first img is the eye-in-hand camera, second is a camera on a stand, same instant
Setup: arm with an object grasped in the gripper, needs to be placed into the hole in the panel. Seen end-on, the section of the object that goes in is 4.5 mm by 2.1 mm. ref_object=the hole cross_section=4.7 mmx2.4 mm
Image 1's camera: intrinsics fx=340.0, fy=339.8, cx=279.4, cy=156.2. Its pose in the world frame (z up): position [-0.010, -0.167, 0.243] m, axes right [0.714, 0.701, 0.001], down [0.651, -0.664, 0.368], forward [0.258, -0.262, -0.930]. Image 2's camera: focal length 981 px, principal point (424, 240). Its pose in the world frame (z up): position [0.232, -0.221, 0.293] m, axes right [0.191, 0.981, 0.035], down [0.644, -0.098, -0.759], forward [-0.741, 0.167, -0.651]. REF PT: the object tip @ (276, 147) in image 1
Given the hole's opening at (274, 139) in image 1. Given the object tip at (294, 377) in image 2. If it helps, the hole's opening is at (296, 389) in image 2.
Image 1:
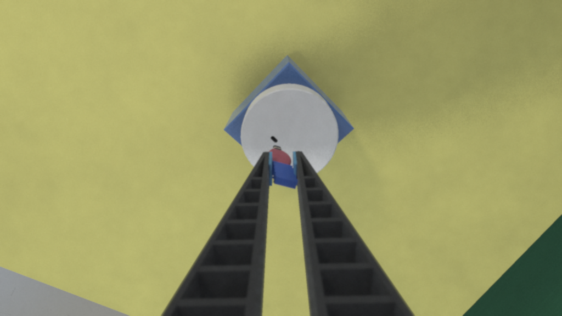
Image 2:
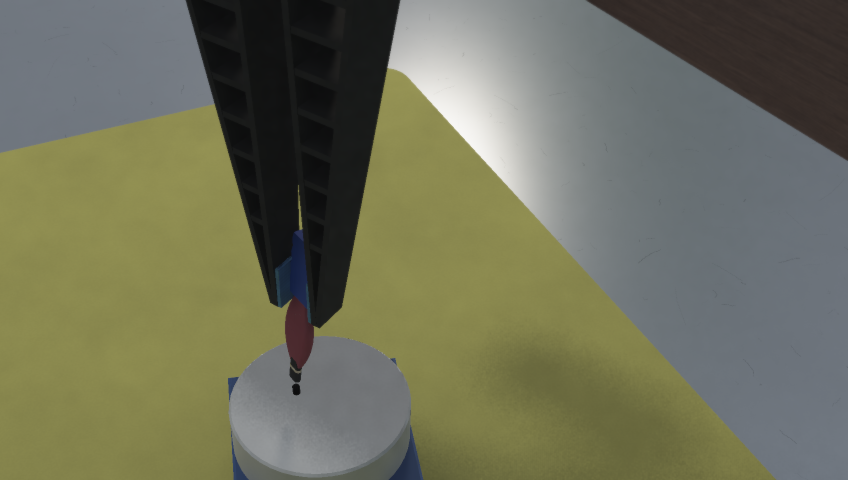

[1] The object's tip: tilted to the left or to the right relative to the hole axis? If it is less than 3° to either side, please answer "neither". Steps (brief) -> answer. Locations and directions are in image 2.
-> Tip at (294, 377)
30 mm back along its center line: (301, 305)
If it were straight, that would be at (289, 306)
The difference has a component of 12.2 px to the right
At about 3.6 px/mm, that's 12.2 / 3.6 = 3.4 mm
Its tail end leans asin(3.4 / 30) = 7° that way, so its tip points to the left
Final answer: Left

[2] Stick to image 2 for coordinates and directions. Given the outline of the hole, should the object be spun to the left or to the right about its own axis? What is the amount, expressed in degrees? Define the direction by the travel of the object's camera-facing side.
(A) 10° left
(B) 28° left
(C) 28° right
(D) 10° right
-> B

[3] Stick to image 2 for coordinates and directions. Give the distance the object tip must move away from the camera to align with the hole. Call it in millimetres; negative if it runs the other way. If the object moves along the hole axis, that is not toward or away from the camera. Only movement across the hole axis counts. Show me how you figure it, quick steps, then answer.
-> Image 2: tip at (294, 377), hole at (296, 389)
Image 1: tip at (276, 147), hole at (274, 139)
Let g be the gap along the axis, d the offset away from image 2's camera, and s the offset to the right in image 2
s ≈ -0.2 mm
In image 2 it looks 3.5 mm out along the axis: 0.65 g + 0.76 d = 3.5
In image 1 it looks 4.3 mm out along the axis: 0.32 g - 0.65 d - 0.69 s = 4.3
Solving: g = 8.2 mm, d = -2.4 mm
Final answer: 2.4

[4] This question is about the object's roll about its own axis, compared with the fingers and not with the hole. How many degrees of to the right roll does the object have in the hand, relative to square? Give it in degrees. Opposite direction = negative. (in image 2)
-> -18
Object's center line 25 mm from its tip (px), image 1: (280, 161)
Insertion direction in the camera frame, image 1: [0.00, -0.37, 0.93]
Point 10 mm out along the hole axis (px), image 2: (294, 367)
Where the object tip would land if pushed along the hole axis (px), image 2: (296, 395)
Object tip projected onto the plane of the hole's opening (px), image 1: (276, 142)
